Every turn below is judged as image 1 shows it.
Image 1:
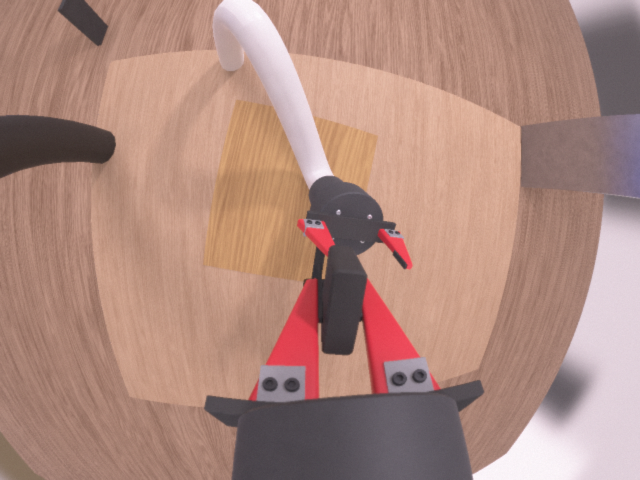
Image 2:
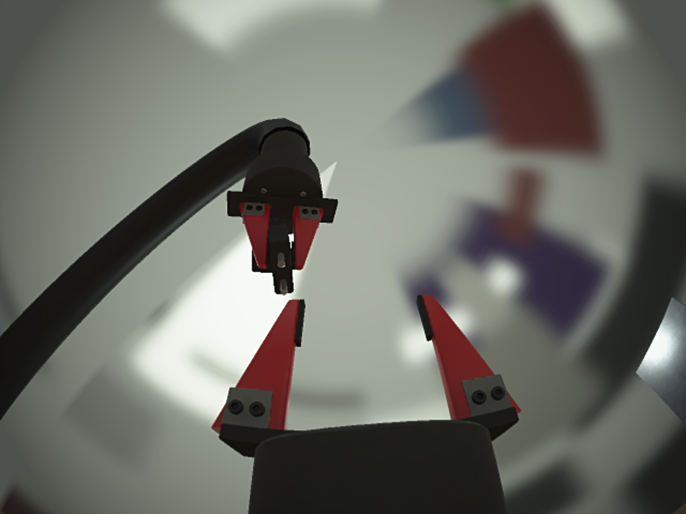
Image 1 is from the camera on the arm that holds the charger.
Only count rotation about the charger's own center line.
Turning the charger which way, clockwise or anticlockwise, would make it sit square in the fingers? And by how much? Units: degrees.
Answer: 8 deg anticlockwise

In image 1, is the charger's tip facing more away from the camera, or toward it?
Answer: away
